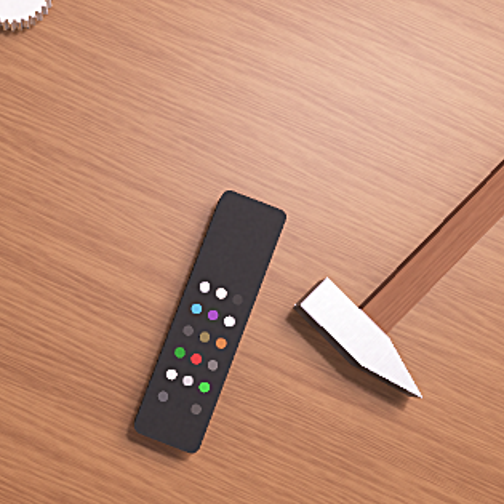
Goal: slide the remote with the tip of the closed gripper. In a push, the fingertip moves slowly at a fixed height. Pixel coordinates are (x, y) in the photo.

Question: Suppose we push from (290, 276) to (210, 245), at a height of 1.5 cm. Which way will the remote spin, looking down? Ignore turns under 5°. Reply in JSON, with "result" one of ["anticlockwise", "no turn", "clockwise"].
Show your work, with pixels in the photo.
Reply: In the photo, it goes mostly left.
The center of mass is at (209, 321).
The push's line passes above the center of mass.
Pushing left, above the center of mass, turns it counterclockwise.
Answer: {"result": "anticlockwise"}
